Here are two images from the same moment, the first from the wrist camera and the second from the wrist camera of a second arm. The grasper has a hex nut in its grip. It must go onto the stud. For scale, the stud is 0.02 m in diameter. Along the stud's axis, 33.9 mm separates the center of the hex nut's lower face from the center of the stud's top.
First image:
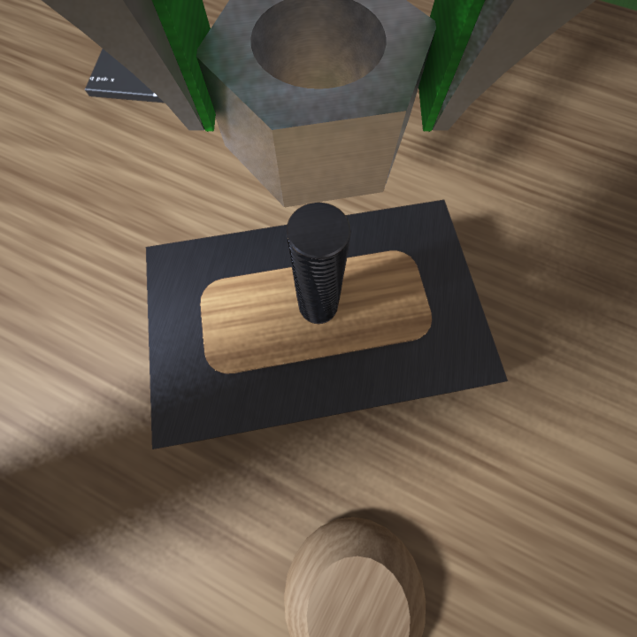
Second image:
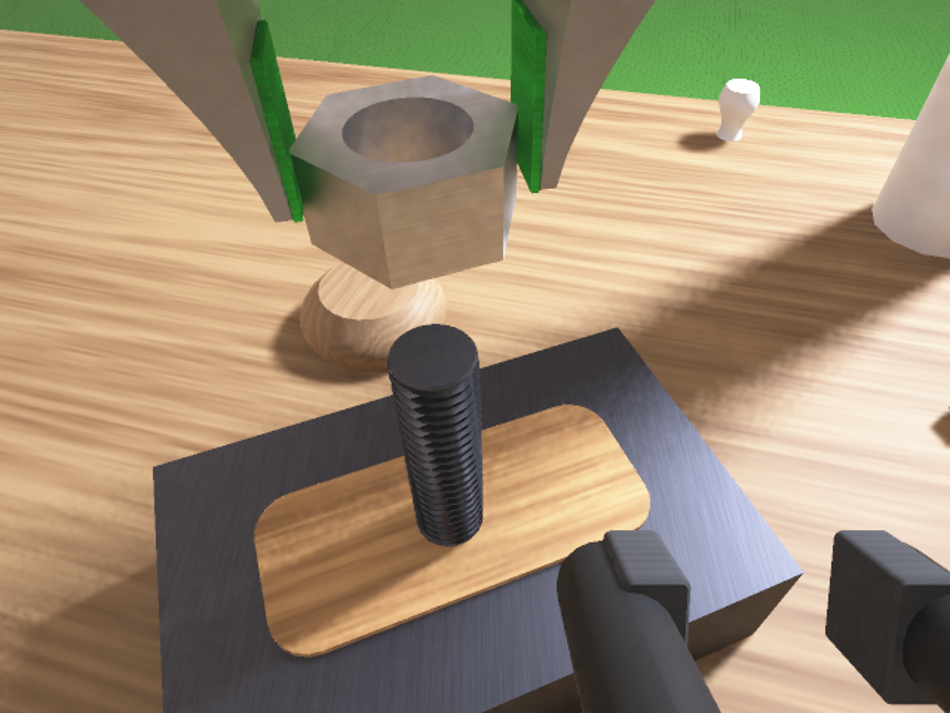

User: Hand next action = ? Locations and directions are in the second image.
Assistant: It's lined up and straight, so push it straight on.

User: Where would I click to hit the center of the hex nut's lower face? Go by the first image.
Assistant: (318, 133)

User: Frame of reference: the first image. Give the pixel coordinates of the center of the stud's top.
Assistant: (318, 228)

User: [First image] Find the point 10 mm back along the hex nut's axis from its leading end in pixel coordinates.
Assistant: (318, 84)

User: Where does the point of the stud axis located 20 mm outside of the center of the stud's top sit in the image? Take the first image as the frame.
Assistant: (318, 181)

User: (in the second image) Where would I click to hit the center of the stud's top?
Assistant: (432, 353)

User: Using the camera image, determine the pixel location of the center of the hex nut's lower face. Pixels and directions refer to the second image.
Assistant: (418, 220)

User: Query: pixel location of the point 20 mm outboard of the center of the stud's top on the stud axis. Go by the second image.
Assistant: (424, 281)

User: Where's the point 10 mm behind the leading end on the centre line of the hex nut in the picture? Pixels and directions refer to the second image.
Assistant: (412, 168)

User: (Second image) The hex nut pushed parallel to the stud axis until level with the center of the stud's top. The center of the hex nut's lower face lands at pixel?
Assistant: (432, 353)

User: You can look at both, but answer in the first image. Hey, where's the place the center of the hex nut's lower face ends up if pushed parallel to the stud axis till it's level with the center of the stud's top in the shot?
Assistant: (318, 228)
